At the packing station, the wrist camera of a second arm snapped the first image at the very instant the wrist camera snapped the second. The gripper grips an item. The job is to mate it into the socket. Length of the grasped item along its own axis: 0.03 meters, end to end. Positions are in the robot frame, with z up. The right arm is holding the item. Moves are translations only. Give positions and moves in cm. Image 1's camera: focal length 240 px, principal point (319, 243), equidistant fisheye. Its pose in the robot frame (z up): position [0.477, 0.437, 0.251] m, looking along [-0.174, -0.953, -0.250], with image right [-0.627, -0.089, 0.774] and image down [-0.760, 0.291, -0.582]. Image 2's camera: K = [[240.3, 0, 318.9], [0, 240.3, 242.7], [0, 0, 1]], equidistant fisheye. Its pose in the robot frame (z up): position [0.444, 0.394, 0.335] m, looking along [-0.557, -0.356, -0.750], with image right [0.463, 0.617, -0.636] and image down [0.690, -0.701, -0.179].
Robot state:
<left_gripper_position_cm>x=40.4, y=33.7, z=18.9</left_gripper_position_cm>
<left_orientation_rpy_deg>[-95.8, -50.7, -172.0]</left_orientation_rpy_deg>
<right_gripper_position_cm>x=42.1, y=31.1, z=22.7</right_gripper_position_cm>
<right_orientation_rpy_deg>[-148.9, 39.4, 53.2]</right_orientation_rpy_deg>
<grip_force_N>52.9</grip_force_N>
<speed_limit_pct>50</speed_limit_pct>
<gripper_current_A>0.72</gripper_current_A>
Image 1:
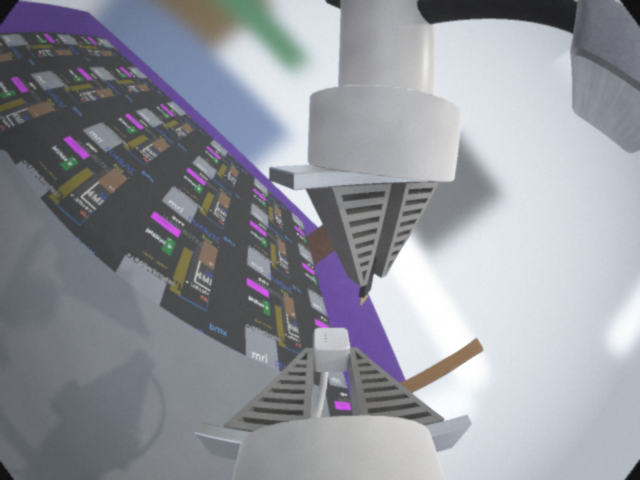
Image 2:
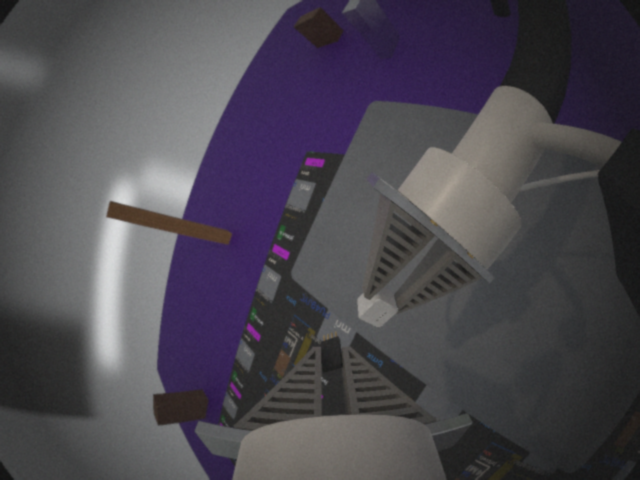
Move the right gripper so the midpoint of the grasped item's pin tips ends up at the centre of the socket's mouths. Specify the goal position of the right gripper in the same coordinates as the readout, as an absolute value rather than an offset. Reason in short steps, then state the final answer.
Now at x=42.1, y=31.1, z=22.7
Move by x=0.7, y=2.5, z=-2.2
x: 42.1 + 0.7 = 42.8
y: 31.1 + 2.5 = 33.6
z: 22.7 - 2.2 = 20.5
Answer: x=42.8, y=33.6, z=20.5
